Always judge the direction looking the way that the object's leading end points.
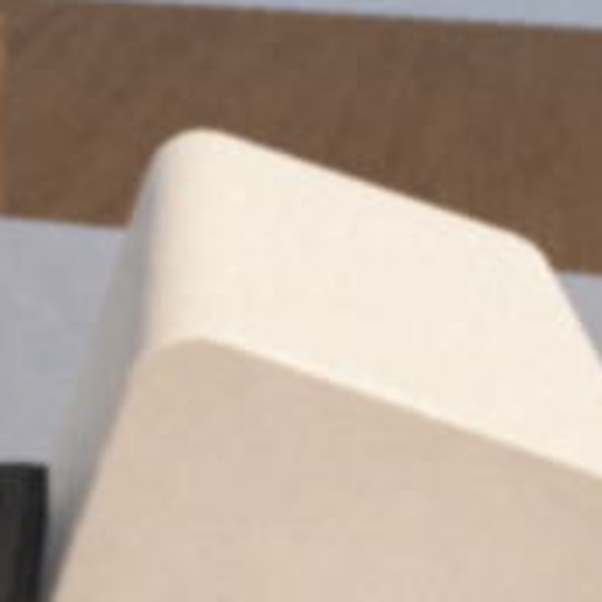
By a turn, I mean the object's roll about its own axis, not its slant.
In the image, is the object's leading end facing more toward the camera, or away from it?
away
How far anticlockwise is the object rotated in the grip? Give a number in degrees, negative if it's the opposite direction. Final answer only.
-18
